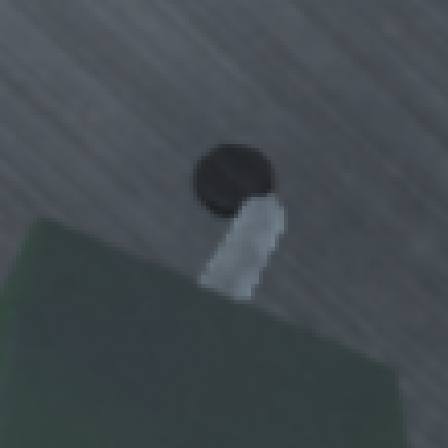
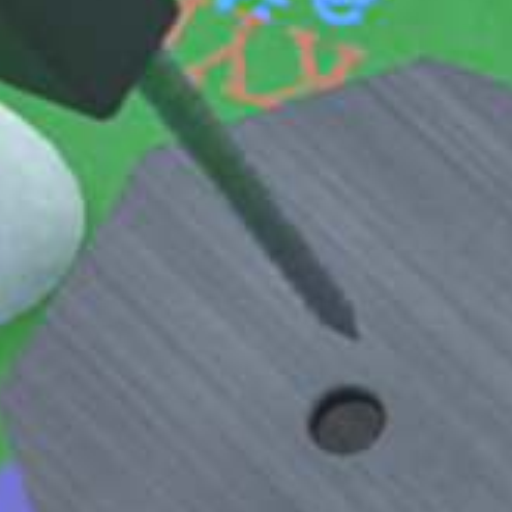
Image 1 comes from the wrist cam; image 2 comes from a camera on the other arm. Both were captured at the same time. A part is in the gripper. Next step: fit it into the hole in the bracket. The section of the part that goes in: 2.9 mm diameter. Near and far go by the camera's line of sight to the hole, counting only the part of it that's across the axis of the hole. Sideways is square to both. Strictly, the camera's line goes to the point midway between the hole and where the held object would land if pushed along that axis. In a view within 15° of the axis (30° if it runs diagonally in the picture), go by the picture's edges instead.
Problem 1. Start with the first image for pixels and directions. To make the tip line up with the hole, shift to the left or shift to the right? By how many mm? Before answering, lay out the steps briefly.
Tip at (273,198), hole at (233,184)
Gap along the axis ≈ 8.5 mm
Pushed straight in, it lands at (268,156)
Its miss has a component of 36.9 px to the right
Scale that way ≈ 14.87 px/mm
Offset = 36.9 / 14.87 = 2.5 mm
Answer: Left, 2.5 mm

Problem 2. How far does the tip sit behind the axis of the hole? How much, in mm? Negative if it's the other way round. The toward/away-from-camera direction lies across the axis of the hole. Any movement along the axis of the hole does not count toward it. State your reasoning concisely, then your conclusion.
The first image: tip at (273,198), hole at (233,184)
The second image: tip at (356,339), hole at (345,419)
Let g be the gap along the axis, d the offset away from the first image's camera, and s the offset to the right in the first image
s ≈ 2.5 mm
In the first image it looks 1.2 mm out along the axis: 0.33 g + 0.94 d - 0.02 s = 1.2
In the second image it looks 4.8 mm out along the axis: 0.49 g - 0.81 d - 0.31 s = 4.8
Solving: g = 8.6 mm, d = -1.7 mm
Answer: -1.7

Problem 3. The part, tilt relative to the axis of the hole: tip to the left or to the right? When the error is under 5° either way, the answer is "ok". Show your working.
Tip at (273,198)
10 mm back along its center line: (247,246)
If it were straight, that would be at (280,253)
The difference has a component of 32.0 px to the left
At about 16.39 px/mm, that's 32.0 / 16.39 = 2.0 mm
Its back end leans asin(2.0 / 10) = 12° that way, so its tip points to the right
Answer: Right

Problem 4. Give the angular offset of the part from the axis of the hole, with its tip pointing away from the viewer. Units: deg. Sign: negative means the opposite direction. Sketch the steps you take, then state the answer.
Tip at (273,198)
10 mm back along its center line: (247,246)
If it were straight, that would be at (280,253)
The difference has a component of 9.3 px toward the viewer
At about 15.34 px/mm, that's 9.3 / 15.34 = 0.6 mm
Its back end leans asin(0.6 / 10) = 3° that way, so its tip points away from the viewer
Answer: 3

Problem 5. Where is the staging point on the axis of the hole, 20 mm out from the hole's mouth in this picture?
(243,293)

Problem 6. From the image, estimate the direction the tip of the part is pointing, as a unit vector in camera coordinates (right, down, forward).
[0.18, -0.36, 0.92]

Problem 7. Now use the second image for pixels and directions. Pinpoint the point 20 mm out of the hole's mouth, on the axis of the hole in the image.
(282,277)

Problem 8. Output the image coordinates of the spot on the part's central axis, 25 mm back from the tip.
(192,122)

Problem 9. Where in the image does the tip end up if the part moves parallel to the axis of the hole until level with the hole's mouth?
(379,395)

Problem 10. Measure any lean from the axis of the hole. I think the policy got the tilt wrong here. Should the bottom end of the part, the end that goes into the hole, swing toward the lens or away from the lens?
away

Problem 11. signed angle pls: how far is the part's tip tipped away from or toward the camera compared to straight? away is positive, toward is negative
-7°
